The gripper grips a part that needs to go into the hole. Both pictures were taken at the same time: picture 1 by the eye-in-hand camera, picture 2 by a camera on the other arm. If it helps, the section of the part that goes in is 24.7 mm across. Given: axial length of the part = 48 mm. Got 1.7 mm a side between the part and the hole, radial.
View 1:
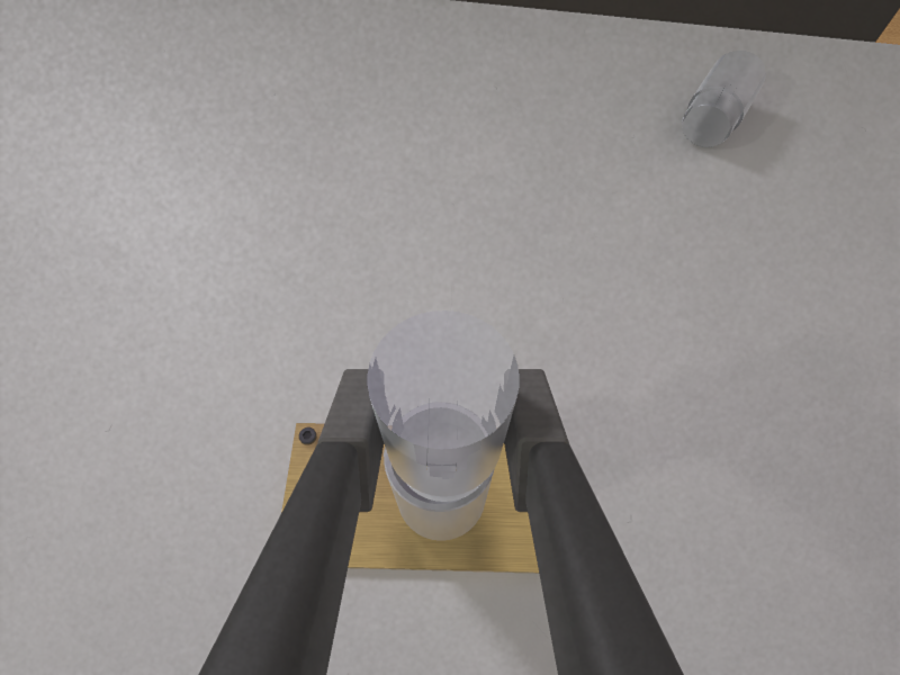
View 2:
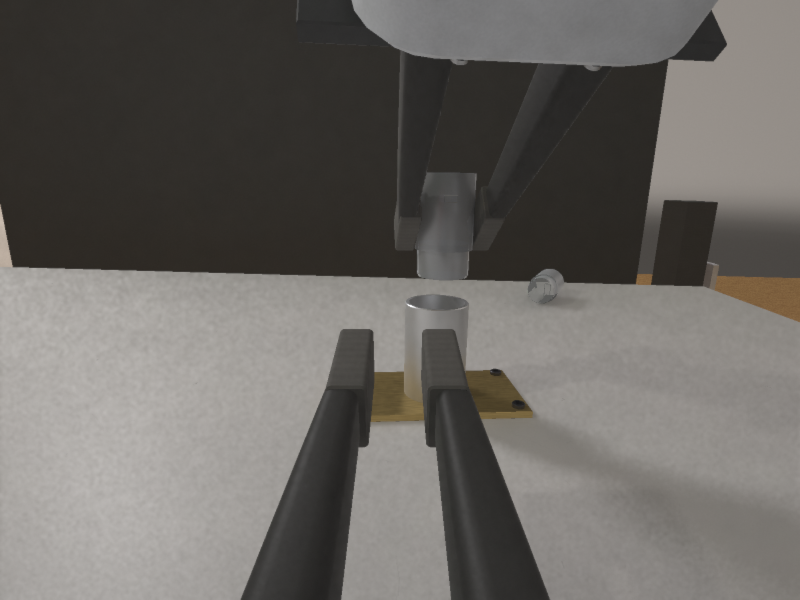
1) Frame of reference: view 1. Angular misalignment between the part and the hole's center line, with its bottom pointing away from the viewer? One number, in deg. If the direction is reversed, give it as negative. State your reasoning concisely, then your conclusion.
Bottom at (444, 454)
30 mm back along its center line: (443, 411)
If it were straight, that would be at (443, 411)
The difference has a component of 0.0 px away from the viewer
At about 4.46 px/mm, that's 0.0 / 4.46 = 0.0 mm
Its rear end leans asin(0.0 / 30) = 0° that way
=> 0

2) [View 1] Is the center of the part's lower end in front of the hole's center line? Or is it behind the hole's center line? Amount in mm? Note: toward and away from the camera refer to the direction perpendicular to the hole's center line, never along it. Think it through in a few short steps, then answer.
View 1: bottom at (444, 454), hole at (439, 453)
View 2: bottom at (442, 275), hole at (437, 301)
Let g be the gap along the axis, d the offset away from view 1's camera, and s the offset to the right in view 1
s ≈ 1.2 mm
In view 1 it looks -0.1 mm out along the axis: 0.29 g + 0.96 d - 0.01 s = -0.1
In view 2 it looks 12.9 mm out along the axis: 0.97 g + 0.24 d + 0.05 s = 12.9
Solving: g = 14.3 mm, d = -4.4 mm
=> In front, 4.4 mm

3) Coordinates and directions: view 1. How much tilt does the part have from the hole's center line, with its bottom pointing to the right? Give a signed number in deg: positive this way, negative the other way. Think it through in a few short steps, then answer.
Bottom at (444, 454)
30 mm back along its center line: (443, 411)
If it were straight, that would be at (443, 411)
The difference has a component of 0.0 px to the left
At about 4.74 px/mm, that's 0.0 / 4.74 = 0.0 mm
Its rear end leans asin(0.0 / 30) = 0° that way
=> 0

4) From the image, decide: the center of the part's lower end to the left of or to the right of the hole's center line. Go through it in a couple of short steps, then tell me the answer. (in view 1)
Bottom at (444, 454), hole at (439, 453)
Gap along the axis ≈ 14.4 mm
Pushed straight in, it lands at (444, 469)
Its miss has a component of 4.3 px to the right
Scale that way ≈ 3.53 px/mm
Offset = 4.3 / 3.53 = 1.2 mm
=> Right

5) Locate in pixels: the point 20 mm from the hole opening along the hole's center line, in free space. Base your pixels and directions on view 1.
(439, 430)

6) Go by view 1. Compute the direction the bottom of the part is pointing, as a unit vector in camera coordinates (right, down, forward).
[0.00, 0.49, 0.87]

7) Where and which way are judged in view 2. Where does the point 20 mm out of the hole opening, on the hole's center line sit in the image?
(438, 262)

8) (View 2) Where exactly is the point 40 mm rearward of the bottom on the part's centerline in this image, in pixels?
(445, 191)

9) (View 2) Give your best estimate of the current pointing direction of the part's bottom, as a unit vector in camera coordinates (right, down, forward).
[-0.01, 0.97, 0.25]

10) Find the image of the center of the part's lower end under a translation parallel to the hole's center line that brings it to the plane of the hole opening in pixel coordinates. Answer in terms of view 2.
(441, 304)
